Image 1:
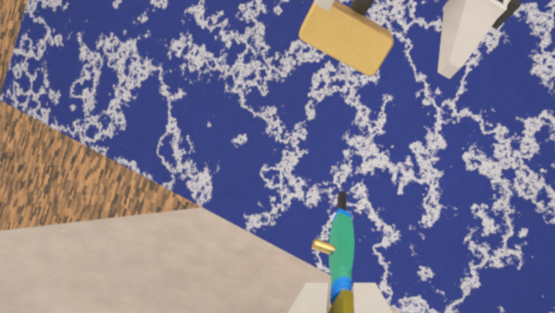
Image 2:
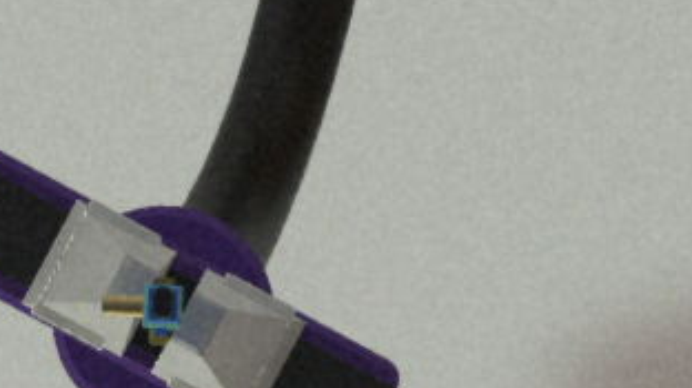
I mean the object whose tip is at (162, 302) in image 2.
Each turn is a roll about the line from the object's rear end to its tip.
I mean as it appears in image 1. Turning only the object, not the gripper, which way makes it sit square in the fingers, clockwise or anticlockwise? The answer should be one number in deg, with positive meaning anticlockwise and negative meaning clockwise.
25
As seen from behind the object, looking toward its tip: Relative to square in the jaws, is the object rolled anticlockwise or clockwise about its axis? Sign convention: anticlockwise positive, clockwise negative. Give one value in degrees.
-25
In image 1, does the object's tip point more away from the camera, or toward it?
away
